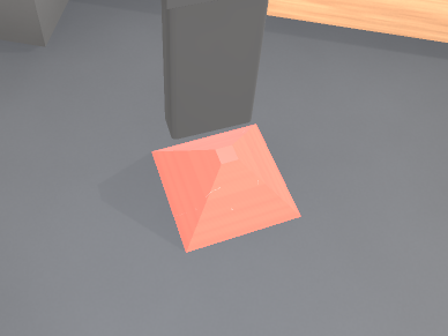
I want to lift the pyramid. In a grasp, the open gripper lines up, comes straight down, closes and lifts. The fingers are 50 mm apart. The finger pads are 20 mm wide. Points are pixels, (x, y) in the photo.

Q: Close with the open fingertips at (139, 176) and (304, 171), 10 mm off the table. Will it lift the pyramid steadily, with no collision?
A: No.
